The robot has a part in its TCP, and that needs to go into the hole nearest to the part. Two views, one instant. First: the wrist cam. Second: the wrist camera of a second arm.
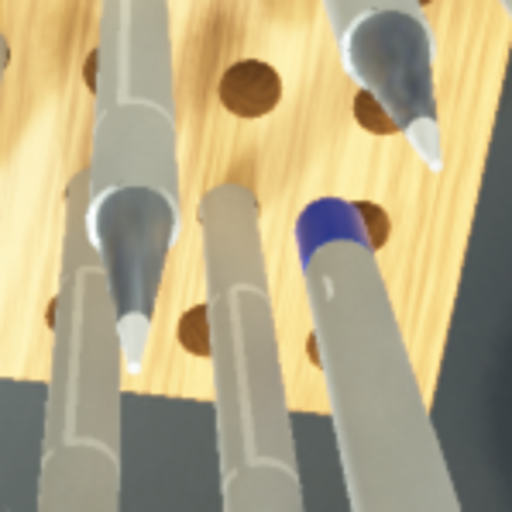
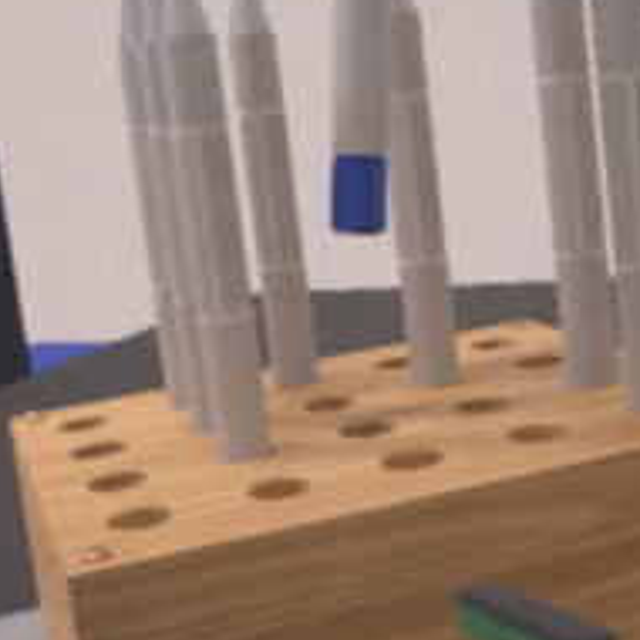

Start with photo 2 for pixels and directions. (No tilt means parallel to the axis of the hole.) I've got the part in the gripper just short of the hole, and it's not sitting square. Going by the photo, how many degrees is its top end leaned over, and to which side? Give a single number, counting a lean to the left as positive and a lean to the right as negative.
-8°
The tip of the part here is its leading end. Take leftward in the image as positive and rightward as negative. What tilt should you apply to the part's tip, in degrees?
-8°
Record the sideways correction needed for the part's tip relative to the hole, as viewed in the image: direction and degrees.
Right, 8°
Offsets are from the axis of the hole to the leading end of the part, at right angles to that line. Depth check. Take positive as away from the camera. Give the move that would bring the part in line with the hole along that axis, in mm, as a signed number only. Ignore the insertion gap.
+7.8
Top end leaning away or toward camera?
away
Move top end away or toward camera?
toward
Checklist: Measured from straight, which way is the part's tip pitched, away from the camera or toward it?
The tip is pitched 6° toward the camera.
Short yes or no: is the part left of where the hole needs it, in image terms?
No
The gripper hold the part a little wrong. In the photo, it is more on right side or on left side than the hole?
Right side
